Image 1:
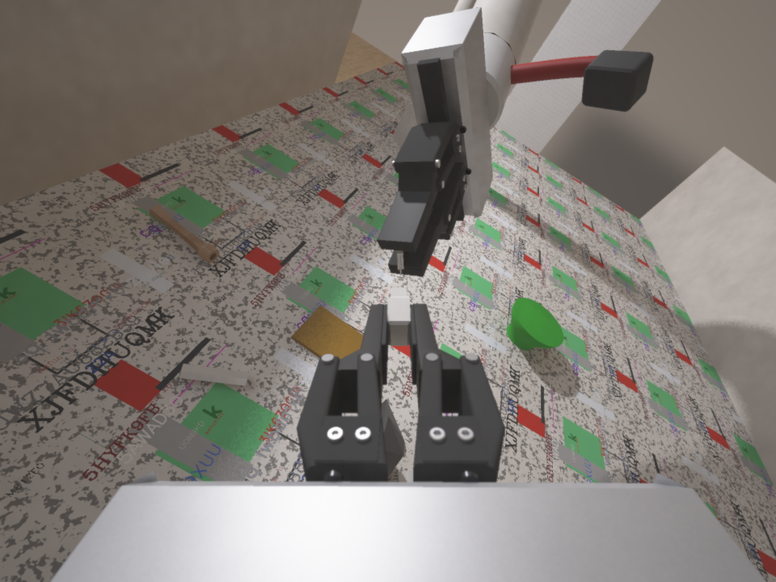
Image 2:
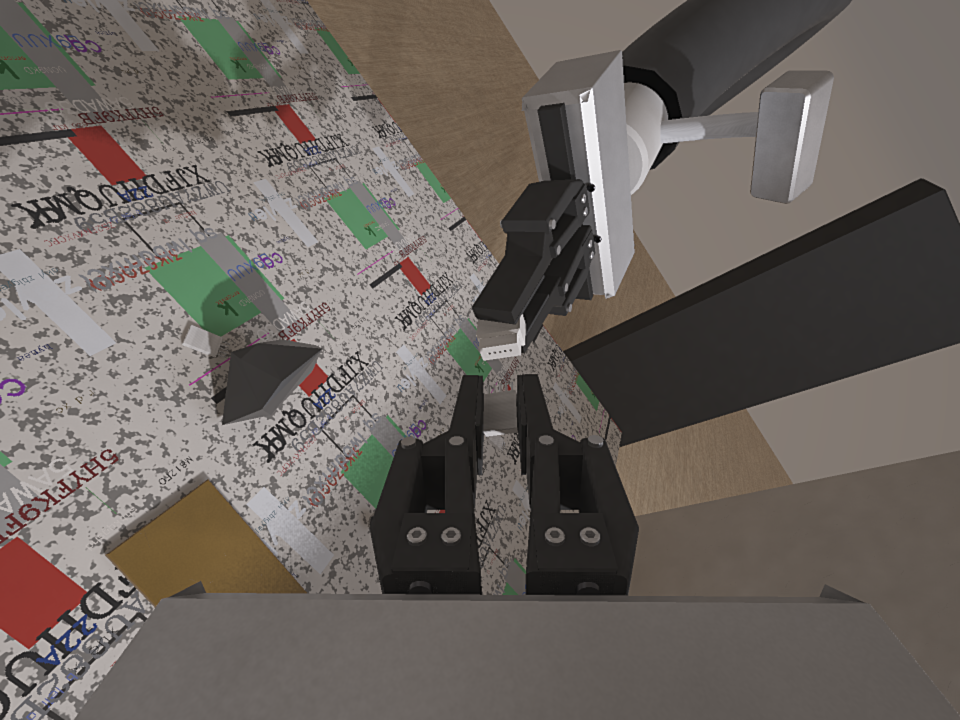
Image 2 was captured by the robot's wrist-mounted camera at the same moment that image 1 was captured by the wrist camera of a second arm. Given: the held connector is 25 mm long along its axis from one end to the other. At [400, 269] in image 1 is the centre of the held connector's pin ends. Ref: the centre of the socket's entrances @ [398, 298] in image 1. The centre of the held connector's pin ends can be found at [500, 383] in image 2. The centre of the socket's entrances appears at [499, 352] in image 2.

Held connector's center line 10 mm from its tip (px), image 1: [400, 256]
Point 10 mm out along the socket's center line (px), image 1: [398, 285]
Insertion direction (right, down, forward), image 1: [-0.01, 0.76, -0.66]
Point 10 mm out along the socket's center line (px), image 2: [498, 367]
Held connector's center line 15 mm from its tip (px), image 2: [500, 412]
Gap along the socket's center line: 20.9 mm
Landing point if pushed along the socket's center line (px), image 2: [502, 349]
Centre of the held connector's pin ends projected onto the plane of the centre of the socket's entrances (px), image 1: [401, 296]
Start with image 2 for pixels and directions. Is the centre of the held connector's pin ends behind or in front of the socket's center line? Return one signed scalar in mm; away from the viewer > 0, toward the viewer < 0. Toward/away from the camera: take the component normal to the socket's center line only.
-1.8
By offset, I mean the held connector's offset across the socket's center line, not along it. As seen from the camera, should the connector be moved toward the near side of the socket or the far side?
far
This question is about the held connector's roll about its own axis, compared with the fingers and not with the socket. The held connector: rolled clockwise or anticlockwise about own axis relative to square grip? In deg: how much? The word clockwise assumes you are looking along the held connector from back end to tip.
Anticlockwise, 12 deg
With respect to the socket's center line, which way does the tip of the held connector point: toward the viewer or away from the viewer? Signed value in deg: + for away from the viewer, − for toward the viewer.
0
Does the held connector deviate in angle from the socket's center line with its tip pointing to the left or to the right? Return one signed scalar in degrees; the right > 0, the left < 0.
-4
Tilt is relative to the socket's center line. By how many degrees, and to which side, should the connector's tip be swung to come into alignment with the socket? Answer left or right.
4 degrees, right
